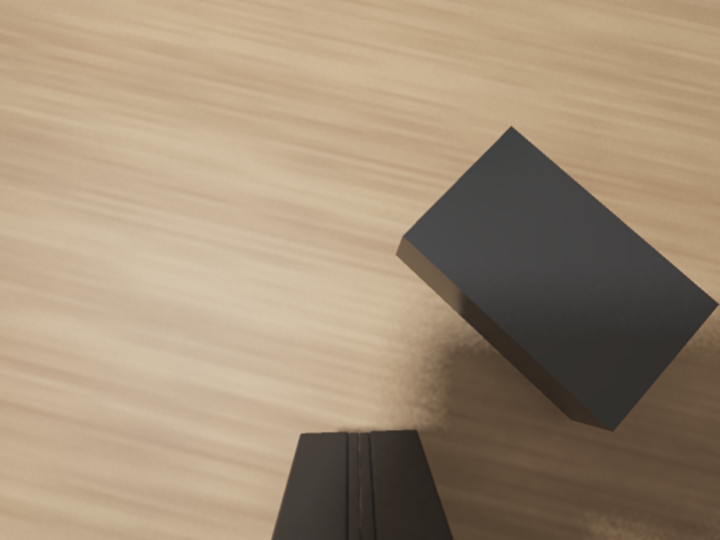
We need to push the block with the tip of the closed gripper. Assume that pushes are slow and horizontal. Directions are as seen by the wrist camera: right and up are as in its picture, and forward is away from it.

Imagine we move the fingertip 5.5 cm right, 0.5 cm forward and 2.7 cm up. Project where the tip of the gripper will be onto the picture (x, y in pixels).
(627, 322)

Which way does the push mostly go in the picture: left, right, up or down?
right

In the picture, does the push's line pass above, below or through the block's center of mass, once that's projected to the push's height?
Below it

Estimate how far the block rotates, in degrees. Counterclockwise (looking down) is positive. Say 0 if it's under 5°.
45
